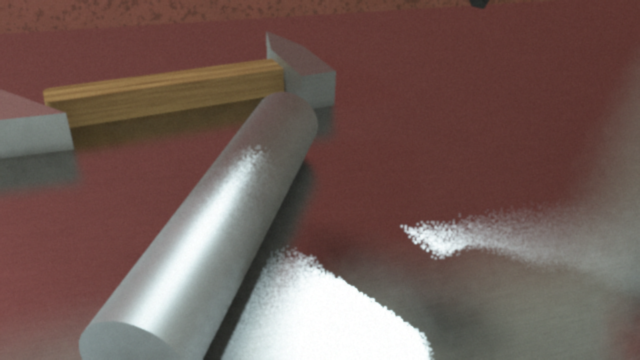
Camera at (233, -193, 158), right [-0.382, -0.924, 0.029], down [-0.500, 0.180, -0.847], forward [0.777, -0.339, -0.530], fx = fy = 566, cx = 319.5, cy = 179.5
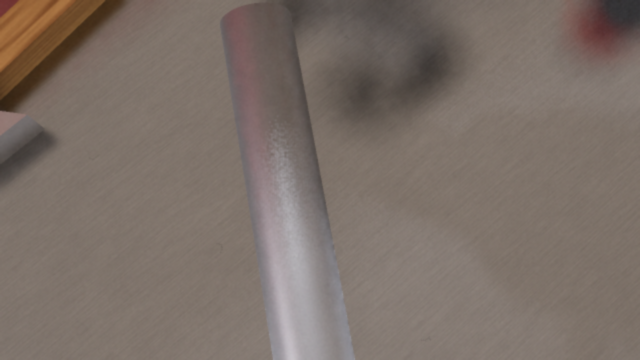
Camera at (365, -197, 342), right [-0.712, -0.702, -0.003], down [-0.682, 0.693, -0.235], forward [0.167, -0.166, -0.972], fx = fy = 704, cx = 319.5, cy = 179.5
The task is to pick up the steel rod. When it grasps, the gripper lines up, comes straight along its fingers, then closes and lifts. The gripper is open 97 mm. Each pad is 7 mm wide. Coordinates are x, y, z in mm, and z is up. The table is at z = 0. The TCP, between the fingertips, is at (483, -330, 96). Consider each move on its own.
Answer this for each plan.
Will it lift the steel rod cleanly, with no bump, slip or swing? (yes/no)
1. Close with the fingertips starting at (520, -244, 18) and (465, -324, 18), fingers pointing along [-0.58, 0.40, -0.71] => no
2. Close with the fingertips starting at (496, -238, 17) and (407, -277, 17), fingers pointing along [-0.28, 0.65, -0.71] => no
